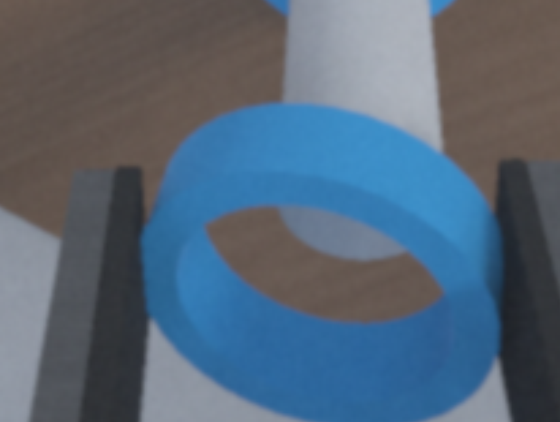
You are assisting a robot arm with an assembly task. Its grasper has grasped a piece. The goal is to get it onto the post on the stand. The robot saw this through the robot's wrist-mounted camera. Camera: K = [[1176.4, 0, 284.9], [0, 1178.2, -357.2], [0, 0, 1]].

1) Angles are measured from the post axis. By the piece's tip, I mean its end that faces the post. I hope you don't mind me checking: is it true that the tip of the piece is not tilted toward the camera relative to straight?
No
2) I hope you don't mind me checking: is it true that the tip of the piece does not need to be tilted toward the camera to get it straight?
Yes
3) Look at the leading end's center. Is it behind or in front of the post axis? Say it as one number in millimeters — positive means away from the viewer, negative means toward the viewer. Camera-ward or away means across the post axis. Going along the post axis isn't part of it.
-3.8
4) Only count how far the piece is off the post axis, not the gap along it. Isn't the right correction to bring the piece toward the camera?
No
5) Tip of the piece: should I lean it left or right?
Left.
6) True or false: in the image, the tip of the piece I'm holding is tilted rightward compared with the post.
True
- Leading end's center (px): (328,231)
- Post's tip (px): (361,199)
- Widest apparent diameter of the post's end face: 170 px
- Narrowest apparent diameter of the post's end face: 123 px
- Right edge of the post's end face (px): (446,201)
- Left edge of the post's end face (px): (276,196)
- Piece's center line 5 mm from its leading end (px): (317,285)
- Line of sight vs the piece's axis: 52°
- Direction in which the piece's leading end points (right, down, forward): [0.21, -0.41, 0.89]
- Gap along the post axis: 6.8 mm
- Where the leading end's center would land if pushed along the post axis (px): (329,166)
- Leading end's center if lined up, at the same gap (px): (361,265)
